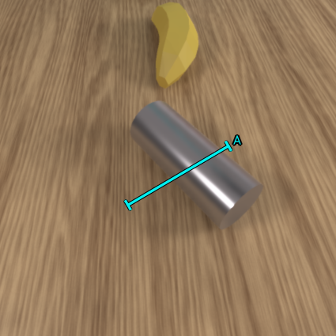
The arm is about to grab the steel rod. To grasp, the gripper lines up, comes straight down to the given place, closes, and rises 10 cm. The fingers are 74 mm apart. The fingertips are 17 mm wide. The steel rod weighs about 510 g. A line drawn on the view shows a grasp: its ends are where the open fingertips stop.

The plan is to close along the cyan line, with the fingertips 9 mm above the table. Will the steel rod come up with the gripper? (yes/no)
yes
